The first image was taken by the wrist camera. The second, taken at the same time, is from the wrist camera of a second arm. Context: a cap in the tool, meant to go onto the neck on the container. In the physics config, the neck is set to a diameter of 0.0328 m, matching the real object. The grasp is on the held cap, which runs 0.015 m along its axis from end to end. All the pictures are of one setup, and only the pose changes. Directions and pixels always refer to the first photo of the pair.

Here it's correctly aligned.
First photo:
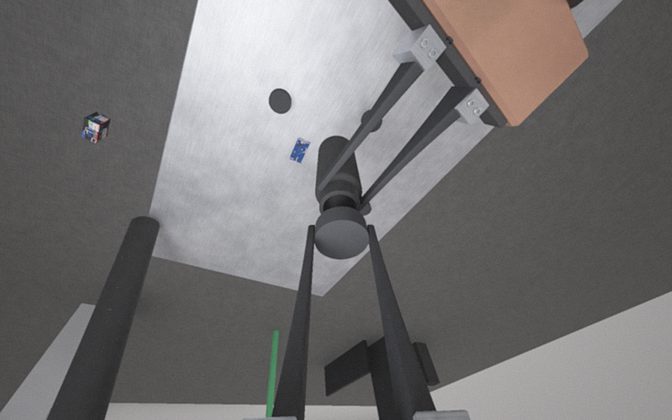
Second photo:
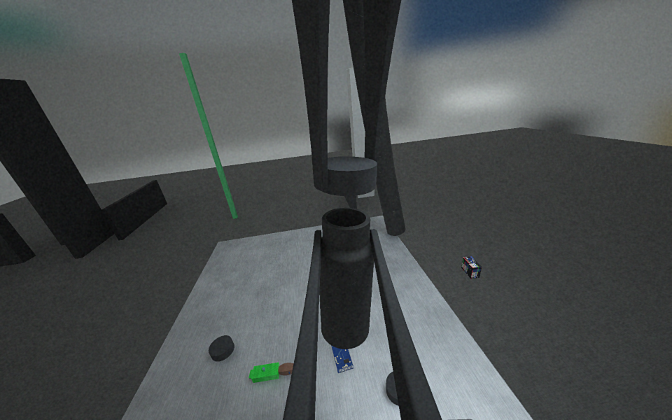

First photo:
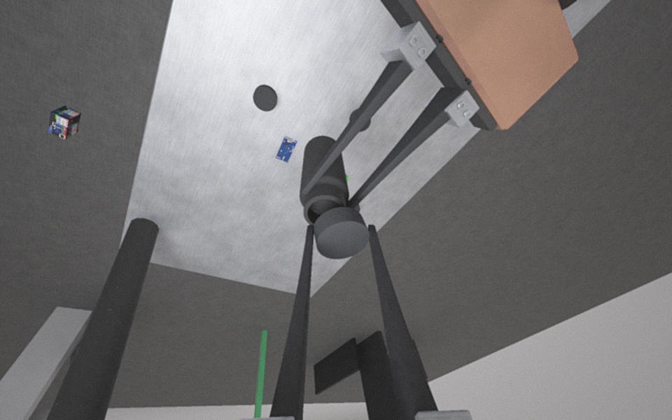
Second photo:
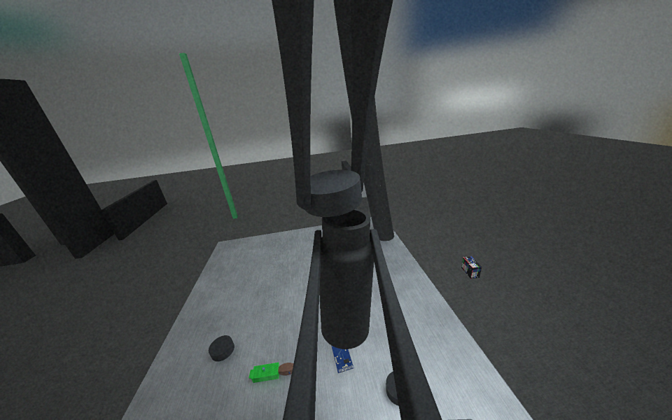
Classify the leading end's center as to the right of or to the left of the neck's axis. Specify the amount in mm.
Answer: right, 9.3 mm

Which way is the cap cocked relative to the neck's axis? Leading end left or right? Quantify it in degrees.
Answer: left, 8°

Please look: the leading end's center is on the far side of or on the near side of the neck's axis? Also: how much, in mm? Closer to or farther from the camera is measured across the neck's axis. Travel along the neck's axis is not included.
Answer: far side, 2.6 mm
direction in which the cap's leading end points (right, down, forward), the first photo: [-0.21, -0.64, 0.74]
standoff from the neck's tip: 13.0 mm

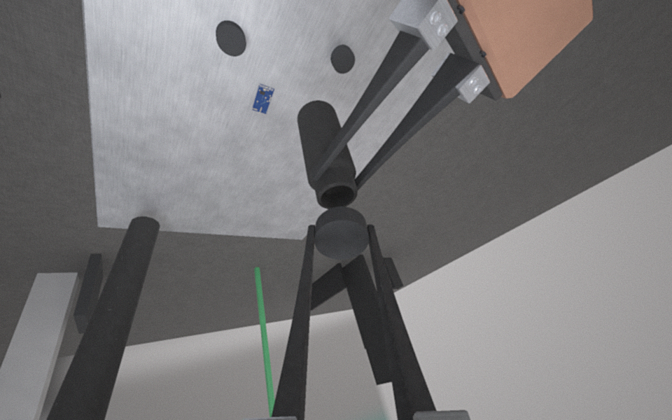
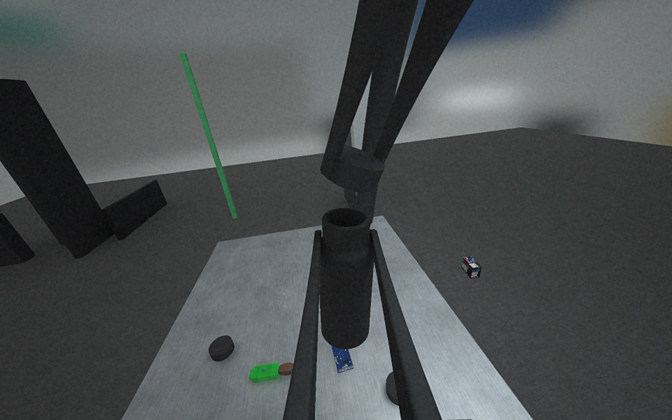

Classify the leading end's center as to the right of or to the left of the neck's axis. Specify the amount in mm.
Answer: left, 3.1 mm

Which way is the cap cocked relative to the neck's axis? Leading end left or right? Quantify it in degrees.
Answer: right, 7°

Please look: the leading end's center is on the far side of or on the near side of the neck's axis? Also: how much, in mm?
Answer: far side, 0.4 mm
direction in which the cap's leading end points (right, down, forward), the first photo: [-0.04, -0.61, 0.79]
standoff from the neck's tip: 26.7 mm

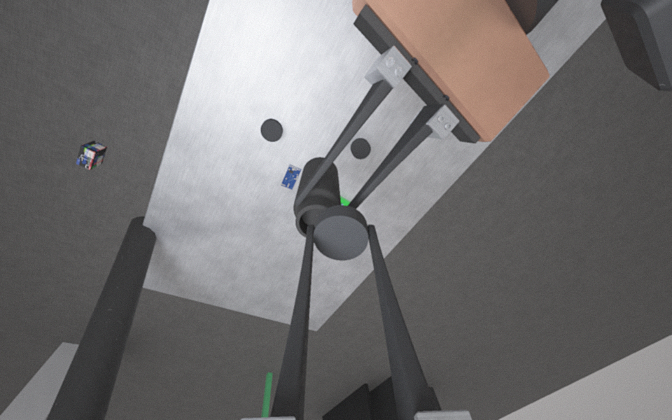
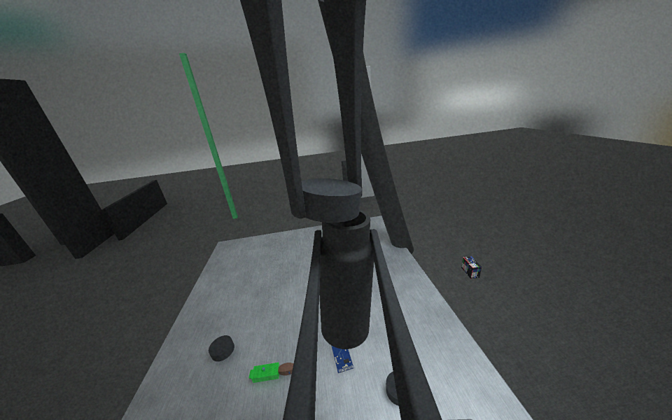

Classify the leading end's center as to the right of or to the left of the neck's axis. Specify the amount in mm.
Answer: right, 18.9 mm

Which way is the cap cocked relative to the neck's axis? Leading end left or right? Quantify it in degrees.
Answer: right, 6°

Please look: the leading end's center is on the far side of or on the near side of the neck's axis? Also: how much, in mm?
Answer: near side, 4.9 mm
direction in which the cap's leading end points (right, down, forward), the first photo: [0.07, -0.50, 0.86]
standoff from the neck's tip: 12.6 mm
